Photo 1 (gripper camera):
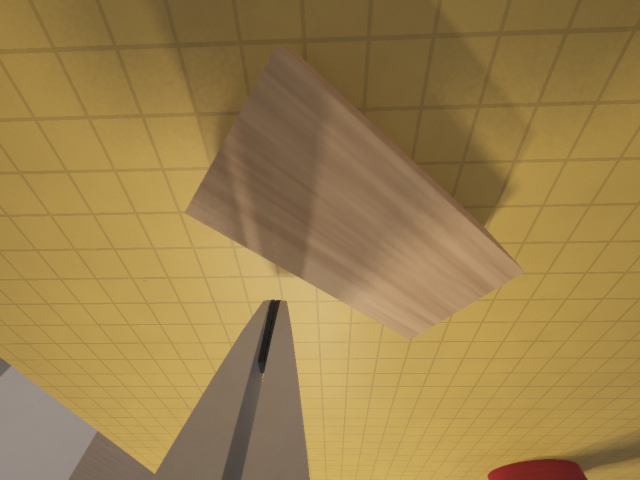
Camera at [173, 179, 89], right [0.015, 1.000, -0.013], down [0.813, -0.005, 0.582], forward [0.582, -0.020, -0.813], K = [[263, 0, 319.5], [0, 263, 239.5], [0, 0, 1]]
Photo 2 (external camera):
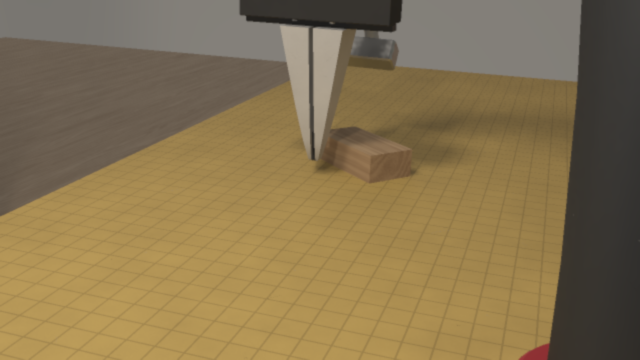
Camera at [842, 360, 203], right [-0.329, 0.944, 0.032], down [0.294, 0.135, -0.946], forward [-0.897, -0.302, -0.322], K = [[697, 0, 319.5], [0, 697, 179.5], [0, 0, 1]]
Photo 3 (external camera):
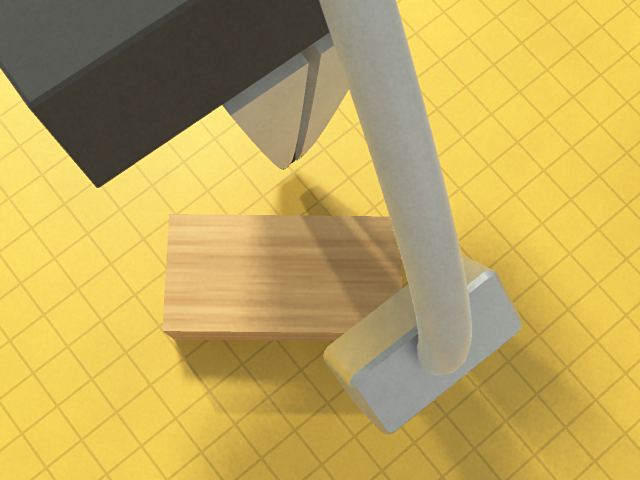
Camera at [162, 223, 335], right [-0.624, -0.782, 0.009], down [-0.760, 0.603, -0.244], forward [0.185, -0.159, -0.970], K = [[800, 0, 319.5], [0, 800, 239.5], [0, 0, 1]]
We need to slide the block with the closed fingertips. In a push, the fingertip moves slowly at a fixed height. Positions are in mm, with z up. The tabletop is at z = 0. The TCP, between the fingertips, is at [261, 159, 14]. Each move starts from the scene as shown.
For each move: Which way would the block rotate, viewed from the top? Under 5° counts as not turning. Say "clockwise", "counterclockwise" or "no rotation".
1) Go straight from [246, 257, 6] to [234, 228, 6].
no rotation
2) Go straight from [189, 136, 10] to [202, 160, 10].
no rotation
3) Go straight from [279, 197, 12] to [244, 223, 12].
counterclockwise
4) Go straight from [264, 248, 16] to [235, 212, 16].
no rotation
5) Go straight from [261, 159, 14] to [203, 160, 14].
clockwise
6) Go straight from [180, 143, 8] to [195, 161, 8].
no rotation
